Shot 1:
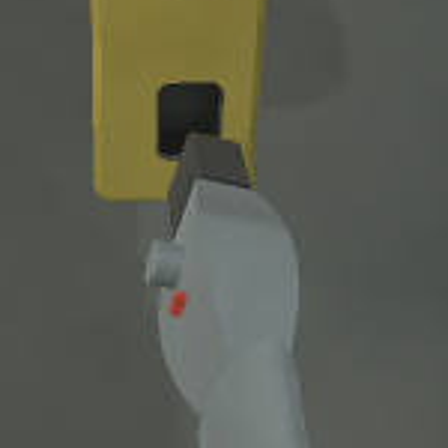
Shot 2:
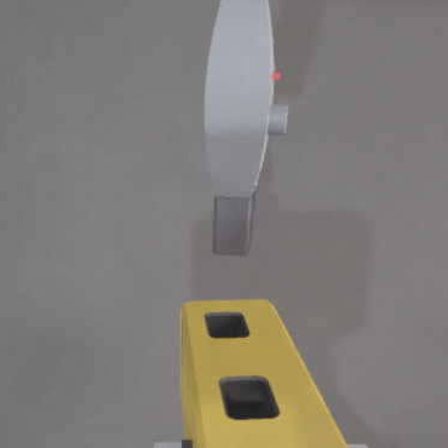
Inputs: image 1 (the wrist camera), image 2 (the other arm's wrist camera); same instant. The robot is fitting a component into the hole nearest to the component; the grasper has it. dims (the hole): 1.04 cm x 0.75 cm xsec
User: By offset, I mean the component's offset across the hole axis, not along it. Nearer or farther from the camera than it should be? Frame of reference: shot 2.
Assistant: nearer
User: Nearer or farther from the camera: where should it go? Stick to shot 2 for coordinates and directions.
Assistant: farther
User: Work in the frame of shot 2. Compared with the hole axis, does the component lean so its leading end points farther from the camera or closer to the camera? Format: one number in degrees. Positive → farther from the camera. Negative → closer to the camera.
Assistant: 0
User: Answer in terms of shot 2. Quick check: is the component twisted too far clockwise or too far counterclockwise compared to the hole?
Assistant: clockwise
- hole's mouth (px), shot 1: (189,122)
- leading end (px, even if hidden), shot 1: (203,168)
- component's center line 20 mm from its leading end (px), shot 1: (220,267)
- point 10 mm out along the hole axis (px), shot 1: (195,159)
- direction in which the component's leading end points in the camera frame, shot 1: [-0.01, -0.54, 0.84]
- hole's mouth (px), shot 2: (226,324)
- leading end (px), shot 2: (233,247)
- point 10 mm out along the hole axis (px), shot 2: (228,280)
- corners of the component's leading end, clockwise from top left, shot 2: (220,238), (251,240), (247,256), (213,253)
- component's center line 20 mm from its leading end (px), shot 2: (239,130)
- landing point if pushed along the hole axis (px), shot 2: (228,332)
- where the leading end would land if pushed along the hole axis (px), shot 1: (190,98)
